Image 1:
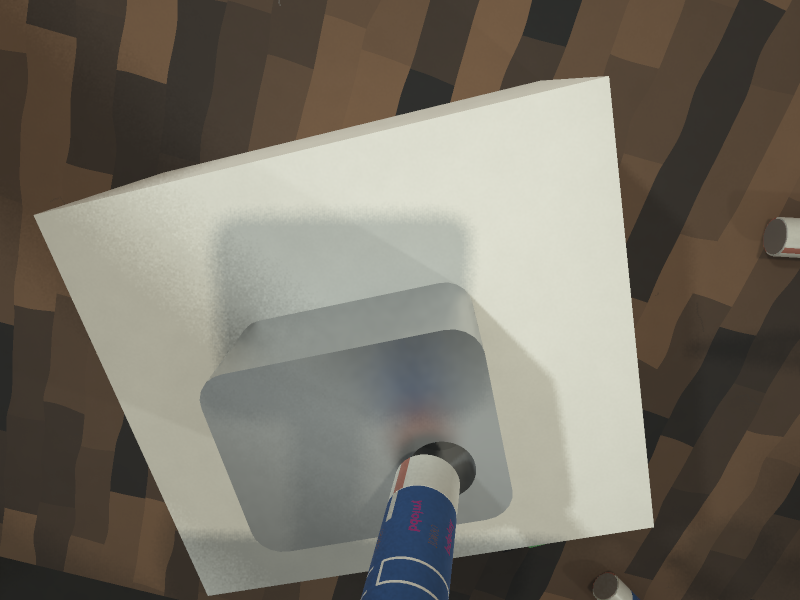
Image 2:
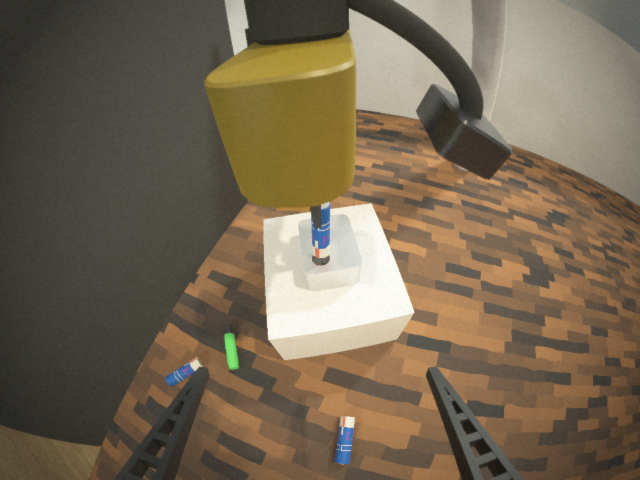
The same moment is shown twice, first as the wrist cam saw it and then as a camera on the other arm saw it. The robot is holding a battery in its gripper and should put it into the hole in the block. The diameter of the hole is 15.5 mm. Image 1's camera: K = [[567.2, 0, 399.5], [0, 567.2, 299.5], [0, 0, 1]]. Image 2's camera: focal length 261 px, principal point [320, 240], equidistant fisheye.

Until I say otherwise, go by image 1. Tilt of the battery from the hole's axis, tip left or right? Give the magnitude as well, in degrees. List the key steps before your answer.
Tip at [427, 481]
20 mm back along its center line: [415, 547]
If it were straight, that would be at [428, 551]
The difference has a component of 13.5 px left
At about 5.37 px/mm, that's 13.5 / 5.37 = 2.5 mm
Its rear end leans asin(2.5 / 20) = 7° that way, so its tip points right
Final answer: 7 degrees right
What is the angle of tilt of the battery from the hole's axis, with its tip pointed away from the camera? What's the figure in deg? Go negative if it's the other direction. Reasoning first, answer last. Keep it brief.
Tip at [427, 481]
20 mm back along its center line: [415, 547]
If it were straight, that would be at [428, 551]
The difference has a component of 3.3 px towards the camera
At about 4.21 px/mm, that's 3.3 / 4.21 = 0.8 mm
Its rear end leans asin(0.8 / 20) = 2° that way, so its tip points away from the camera
Final answer: 2
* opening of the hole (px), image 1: [441, 470]
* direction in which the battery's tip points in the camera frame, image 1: [0.16, -0.31, 0.94]
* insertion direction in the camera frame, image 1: [0.03, -0.35, 0.94]
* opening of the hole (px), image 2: [320, 258]
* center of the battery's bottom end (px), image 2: [321, 252]
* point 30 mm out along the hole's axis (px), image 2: [318, 235]
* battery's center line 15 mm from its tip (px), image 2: [320, 239]
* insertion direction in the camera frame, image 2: [0.05, 0.63, 0.77]
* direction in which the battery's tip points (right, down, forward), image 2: [0.01, 0.73, 0.69]
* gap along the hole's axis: 3.9 mm
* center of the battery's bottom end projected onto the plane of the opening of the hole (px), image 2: [321, 255]
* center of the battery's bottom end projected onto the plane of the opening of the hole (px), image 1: [427, 470]
